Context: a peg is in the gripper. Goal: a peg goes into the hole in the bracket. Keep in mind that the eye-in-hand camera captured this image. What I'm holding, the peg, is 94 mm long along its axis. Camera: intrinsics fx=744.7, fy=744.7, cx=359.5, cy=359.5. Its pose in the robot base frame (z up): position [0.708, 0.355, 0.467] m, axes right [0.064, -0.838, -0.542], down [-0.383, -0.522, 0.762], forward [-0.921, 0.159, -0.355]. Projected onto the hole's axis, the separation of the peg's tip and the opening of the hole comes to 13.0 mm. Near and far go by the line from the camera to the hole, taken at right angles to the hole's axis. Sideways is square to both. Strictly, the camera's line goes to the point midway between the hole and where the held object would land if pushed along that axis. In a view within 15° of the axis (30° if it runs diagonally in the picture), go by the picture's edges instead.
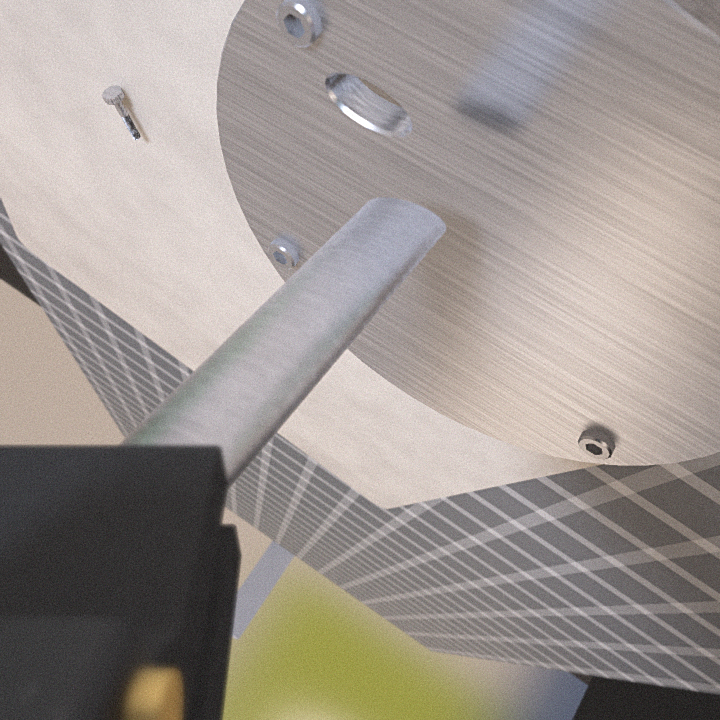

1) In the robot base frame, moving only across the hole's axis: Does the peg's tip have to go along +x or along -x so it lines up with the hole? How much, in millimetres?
+x, 2.5 mm
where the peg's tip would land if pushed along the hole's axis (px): [448, 164]
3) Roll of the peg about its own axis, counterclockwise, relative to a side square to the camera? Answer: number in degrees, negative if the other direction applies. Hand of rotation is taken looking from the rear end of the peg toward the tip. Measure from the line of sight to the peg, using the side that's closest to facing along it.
34
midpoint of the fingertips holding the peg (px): [124, 506]
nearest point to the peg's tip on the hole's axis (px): [320, 155]
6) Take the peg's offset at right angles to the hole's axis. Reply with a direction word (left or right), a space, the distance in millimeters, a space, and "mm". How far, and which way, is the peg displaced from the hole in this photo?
right 15.0 mm
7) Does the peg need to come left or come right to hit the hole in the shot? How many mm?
Left, 15.0 mm
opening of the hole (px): [367, 105]
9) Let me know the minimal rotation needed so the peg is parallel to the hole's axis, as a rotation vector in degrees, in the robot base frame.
[0, -12, 0]
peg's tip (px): [405, 217]
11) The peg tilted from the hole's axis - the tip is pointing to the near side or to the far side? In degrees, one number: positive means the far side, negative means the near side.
11
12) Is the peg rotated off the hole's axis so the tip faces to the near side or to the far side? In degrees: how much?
far side, 11°
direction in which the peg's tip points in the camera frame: [0.49, -0.60, 0.63]
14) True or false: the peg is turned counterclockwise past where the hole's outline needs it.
True
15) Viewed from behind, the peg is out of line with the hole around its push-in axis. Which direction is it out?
Counterclockwise
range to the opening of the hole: 12.0 cm
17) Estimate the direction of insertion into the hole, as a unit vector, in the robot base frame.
[-0.12, 0.00, -0.99]
